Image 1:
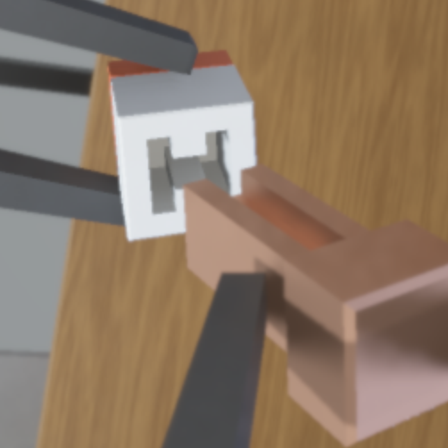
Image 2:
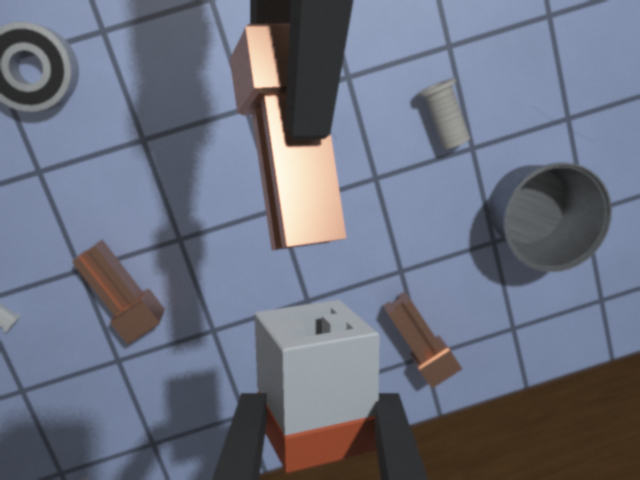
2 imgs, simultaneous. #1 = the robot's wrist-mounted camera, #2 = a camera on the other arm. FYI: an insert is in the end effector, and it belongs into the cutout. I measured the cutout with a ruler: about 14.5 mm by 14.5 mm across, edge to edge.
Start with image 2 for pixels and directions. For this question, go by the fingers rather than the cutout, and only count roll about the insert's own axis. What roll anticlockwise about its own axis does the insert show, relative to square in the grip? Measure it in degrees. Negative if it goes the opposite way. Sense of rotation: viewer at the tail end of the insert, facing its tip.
1

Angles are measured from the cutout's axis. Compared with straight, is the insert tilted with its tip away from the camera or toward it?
It's tilted with its tip toward the camera.

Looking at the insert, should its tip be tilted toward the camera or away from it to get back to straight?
away

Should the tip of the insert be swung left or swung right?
It should be swung left.

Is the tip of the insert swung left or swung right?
It's swung right.

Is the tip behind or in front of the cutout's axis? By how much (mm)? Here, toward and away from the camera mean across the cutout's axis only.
3.0 mm behind

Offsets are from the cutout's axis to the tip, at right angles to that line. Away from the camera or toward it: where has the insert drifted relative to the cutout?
Away from it

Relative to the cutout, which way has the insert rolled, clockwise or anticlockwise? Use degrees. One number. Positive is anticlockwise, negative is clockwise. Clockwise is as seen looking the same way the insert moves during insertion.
-1
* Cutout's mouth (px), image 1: (190,172)
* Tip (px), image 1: (225,214)
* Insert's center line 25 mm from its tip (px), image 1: (307,275)
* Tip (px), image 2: (307,244)
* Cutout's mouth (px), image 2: (314,321)
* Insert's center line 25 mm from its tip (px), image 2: (292,141)
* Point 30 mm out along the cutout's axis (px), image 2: (312,200)
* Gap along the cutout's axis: 18.6 mm
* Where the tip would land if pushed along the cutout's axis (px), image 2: (308,317)
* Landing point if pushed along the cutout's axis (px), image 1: (208,169)
